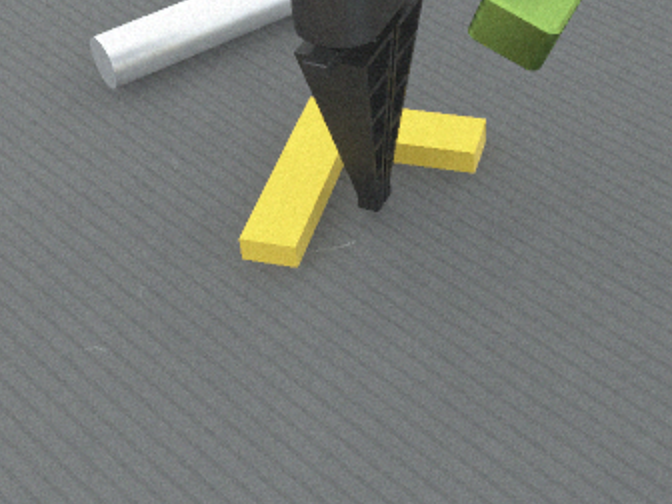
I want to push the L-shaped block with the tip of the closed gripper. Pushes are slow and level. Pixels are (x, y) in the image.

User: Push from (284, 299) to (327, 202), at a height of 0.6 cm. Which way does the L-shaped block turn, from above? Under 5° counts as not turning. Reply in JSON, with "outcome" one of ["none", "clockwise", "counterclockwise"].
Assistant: {"outcome": "none"}

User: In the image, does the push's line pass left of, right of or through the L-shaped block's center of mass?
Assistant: Through it

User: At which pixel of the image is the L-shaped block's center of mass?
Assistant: (347, 162)

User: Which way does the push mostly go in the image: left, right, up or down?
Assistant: up
